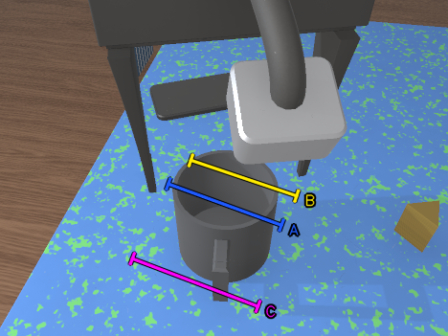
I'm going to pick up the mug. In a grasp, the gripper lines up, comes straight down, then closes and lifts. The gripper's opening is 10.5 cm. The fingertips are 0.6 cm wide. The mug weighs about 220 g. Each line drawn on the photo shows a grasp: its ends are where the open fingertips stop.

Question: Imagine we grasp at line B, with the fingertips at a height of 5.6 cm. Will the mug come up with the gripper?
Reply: No.
